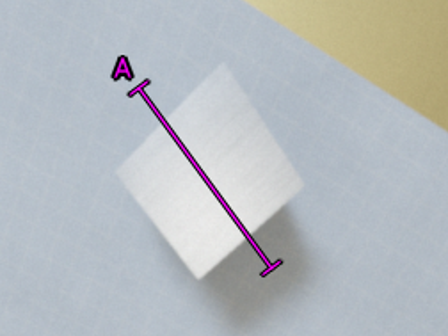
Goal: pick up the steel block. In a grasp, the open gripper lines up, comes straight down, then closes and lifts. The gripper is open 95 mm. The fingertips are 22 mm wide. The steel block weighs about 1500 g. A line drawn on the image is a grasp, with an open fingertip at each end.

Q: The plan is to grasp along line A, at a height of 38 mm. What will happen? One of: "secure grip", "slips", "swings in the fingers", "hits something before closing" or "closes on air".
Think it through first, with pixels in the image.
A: Open fingertips: (138, 88) and (271, 268)
Way in: clear.
The fingers overlap it by 19 mm from their tips.
Width at the pads: 55 mm
Once gripped, the pads press on it head-on.
Weight: about 1500 g
Center of mass: (210, 186), 0 mm horizontally from the middle of where it's gripped
The pads can hold that.
Answer: secure grip
